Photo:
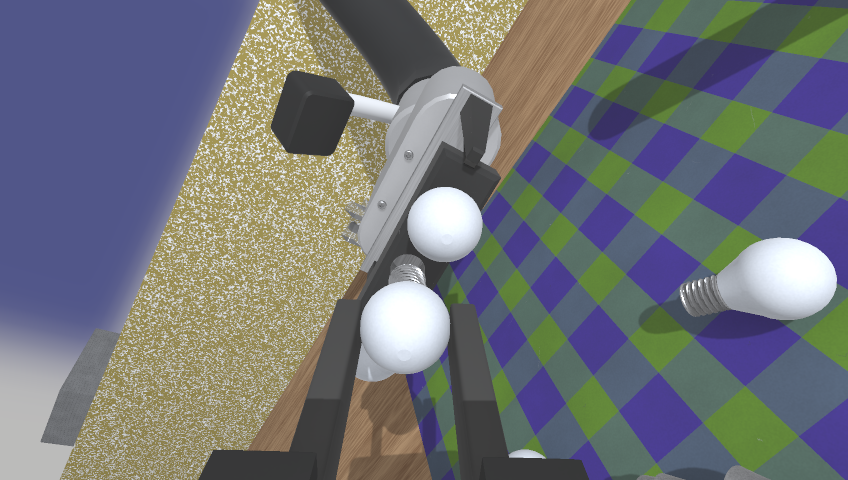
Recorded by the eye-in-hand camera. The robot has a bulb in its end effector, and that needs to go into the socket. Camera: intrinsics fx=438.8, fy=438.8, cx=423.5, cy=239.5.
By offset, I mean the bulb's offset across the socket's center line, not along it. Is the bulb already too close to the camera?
Yes
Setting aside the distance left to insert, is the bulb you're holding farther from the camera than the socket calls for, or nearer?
Nearer
